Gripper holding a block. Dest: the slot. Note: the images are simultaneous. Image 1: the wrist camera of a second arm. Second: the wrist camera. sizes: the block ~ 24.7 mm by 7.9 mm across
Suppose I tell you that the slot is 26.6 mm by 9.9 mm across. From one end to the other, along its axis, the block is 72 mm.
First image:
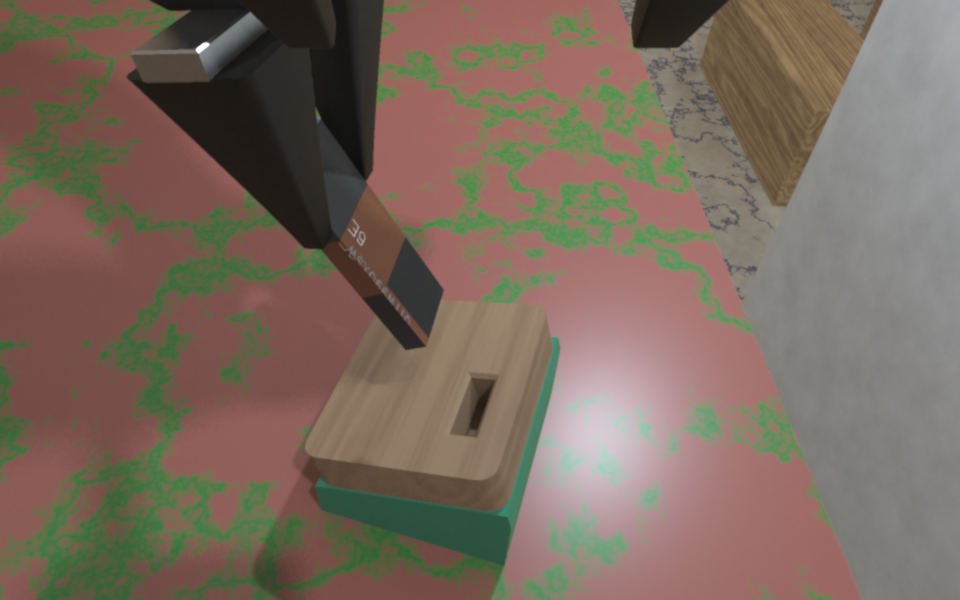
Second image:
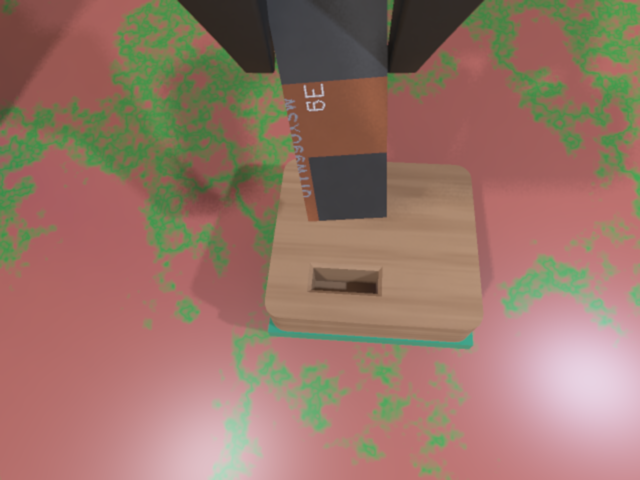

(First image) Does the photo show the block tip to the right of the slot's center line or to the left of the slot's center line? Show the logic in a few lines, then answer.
Leading end at (426, 320), slot at (472, 403)
Gap along the axis ≈ 42.3 mm
Pushed straight in, it lands at (455, 401)
Its miss has a component of 14.7 px to the left
Scale that way ≈ 2.72 px/mm
Offset = 14.7 / 2.72 = 5.4 mm
So: Left
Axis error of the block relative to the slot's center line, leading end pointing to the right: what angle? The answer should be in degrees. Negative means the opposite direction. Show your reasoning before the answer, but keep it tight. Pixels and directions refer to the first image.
Leading end at (426, 320)
50 mm back along its center line: (339, 208)
If it were straight, that would be at (380, 194)
The difference has a component of 43.7 px to the left
At about 3.55 px/mm, that's 43.7 / 3.55 = 12.3 mm
Its tail end leans asin(12.3 / 50) = 14° that way, so its leading end points to the right
So: 14
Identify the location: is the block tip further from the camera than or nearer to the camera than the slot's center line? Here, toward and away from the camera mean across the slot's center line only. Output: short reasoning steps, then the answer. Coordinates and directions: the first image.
The first image: leading end at (426, 320), slot at (472, 403)
The second image: leading end at (347, 211), slot at (345, 279)
Let g be the gap along the axis, d the offset away from the first image's camera, and s the offset to the right in the first image
s ≈ -5.4 mm
In the first image it looks 30.7 mm out along the axis: 0.66 g + 0.75 d + 0.01 s = 30.7
In the second image it looks 0.6 mm across the axis (right is positive): 0.87 d + 0.5 s = 0.6
Solving: g = 42.3 mm, d = 3.8 mm
So: Further
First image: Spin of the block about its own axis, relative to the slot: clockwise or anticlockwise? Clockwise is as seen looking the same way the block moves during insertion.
Anticlockwise
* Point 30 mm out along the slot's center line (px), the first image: (453, 347)
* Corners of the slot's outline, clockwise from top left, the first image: (470, 375), (494, 377), (474, 434), (448, 431)
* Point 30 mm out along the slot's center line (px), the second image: (345, 246)
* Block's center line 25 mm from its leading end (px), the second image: (341, 148)
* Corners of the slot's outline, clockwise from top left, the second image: (313, 265), (378, 269), (378, 292), (310, 288)
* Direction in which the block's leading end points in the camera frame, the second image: [0.10, 0.66, 0.75]
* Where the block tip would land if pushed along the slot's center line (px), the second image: (346, 264)
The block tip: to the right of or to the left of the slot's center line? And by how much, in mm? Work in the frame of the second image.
0.5 mm right
